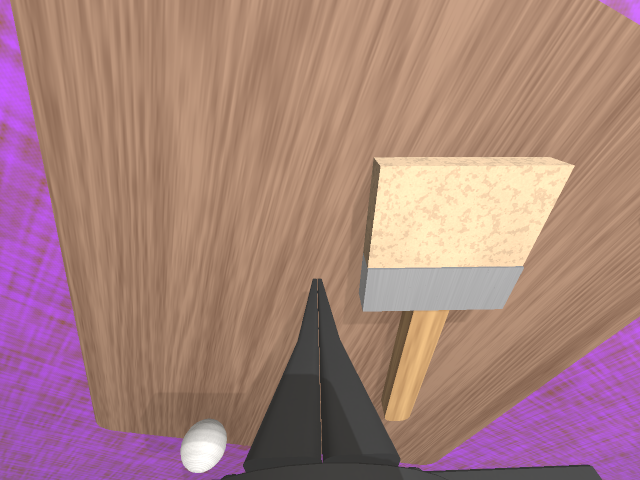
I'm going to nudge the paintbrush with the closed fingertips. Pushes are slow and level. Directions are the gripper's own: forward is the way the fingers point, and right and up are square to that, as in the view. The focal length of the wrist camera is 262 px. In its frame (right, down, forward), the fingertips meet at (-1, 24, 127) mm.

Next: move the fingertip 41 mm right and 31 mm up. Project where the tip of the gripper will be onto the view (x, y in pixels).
(413, 231)

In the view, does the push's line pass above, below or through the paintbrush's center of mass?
Above it

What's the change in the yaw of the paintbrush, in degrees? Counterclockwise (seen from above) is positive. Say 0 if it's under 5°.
-12

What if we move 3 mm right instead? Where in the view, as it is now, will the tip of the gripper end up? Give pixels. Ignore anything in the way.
(324, 290)

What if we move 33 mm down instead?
(318, 334)

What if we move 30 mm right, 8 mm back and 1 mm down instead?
(383, 300)
